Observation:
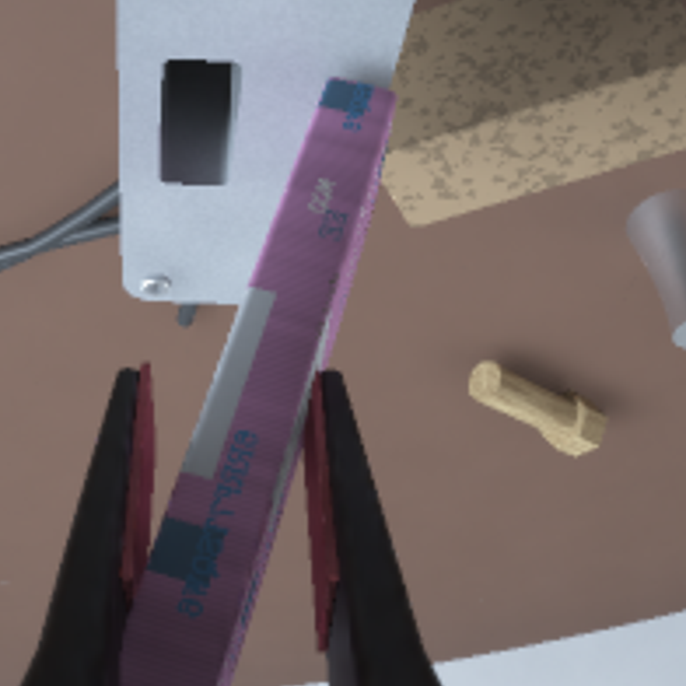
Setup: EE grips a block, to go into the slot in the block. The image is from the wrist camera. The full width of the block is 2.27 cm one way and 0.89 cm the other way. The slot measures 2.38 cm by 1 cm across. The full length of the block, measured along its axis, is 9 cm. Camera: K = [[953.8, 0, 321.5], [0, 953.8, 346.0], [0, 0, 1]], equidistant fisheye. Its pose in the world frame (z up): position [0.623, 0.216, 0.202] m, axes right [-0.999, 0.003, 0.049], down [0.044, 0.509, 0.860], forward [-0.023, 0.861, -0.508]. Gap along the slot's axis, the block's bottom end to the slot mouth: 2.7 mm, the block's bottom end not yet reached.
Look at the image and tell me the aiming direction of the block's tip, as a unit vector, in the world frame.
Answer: [-0.30, 0.04, -0.95]
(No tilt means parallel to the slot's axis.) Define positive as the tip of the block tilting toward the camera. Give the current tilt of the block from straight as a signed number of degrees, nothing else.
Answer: -2
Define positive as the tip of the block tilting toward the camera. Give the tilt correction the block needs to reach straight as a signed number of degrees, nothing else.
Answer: 2
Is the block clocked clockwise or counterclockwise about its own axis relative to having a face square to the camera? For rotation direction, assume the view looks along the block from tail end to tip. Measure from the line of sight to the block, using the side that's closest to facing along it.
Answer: counterclockwise
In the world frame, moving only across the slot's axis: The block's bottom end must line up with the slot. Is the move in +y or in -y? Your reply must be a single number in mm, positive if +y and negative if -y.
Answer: -1.6
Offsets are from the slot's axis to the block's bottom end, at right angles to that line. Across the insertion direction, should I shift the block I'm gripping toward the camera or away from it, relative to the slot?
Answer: I should shift it toward the camera.
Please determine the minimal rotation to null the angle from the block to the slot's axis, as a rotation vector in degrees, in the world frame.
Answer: [-3, -17, 0]
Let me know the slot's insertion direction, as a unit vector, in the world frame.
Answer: [0.00, 0.00, -1.00]
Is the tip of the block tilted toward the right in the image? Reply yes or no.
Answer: yes
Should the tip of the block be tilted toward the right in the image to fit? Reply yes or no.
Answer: no
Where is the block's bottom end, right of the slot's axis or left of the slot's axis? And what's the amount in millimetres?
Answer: 20.2 mm right
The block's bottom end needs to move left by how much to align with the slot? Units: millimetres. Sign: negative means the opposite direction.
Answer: 20.2
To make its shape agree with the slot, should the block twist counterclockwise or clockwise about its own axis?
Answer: clockwise
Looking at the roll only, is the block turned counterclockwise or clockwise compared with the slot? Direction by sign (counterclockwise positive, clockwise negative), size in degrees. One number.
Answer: 4
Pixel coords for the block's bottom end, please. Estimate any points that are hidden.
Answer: (353, 143)
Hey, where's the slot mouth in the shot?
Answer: (198, 126)
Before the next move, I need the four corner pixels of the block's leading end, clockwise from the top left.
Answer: (334, 77), (392, 91), (370, 201), (319, 188)
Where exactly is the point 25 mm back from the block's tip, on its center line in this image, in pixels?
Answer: (303, 292)
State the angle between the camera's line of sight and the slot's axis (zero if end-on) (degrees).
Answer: 46
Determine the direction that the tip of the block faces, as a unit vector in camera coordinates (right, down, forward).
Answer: [0.25, -0.81, 0.53]
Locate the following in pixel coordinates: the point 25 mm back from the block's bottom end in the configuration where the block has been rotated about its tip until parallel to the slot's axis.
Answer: (368, 303)
